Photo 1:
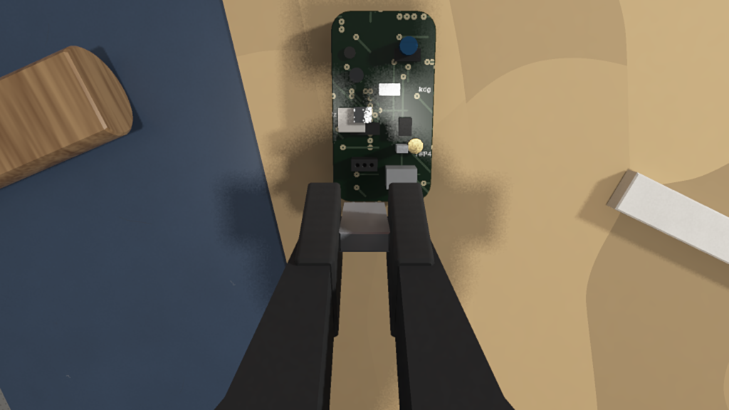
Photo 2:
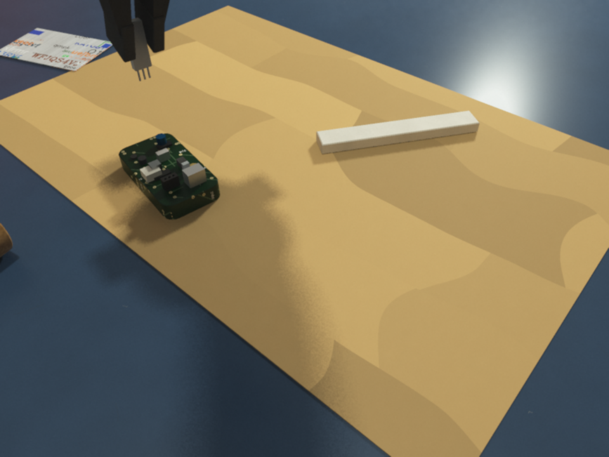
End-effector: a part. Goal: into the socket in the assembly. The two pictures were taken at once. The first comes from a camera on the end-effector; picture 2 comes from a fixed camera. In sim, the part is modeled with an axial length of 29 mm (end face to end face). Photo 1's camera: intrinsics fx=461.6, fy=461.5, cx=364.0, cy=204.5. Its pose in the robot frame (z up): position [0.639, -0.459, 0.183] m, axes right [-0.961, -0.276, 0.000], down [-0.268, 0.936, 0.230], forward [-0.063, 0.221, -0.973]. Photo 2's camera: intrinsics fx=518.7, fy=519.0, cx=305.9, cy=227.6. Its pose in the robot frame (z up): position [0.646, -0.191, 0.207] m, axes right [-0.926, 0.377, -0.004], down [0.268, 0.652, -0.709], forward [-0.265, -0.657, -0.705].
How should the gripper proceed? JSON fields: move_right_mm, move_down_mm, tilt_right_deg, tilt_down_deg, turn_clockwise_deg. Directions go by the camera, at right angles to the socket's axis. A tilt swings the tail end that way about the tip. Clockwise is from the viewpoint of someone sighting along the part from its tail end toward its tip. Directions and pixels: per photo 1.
{"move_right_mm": 0.0, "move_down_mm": 0.1, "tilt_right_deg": 0, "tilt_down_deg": 0, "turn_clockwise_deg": 0}

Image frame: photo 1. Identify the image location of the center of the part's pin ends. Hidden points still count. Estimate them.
(364, 203)

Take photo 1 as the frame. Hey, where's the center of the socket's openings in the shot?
(364, 165)

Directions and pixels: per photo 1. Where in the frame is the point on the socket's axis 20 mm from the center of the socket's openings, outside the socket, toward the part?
(364, 174)

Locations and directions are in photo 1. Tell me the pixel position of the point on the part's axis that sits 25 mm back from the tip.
(364, 236)

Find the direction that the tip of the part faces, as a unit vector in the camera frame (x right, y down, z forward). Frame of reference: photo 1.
[0.00, -0.23, 0.97]

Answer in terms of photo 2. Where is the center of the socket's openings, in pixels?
(169, 177)

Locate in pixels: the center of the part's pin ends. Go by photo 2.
(145, 79)

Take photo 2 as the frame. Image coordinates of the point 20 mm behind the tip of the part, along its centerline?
(135, 39)

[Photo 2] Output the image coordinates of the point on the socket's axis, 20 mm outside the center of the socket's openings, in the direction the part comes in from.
(162, 148)

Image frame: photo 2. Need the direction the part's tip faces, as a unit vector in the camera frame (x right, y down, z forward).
[0.00, 0.71, 0.70]

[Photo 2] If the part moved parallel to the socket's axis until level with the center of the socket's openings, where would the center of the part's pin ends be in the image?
(169, 177)

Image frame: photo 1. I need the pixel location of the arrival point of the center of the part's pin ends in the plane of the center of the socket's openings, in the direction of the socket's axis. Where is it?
(364, 164)
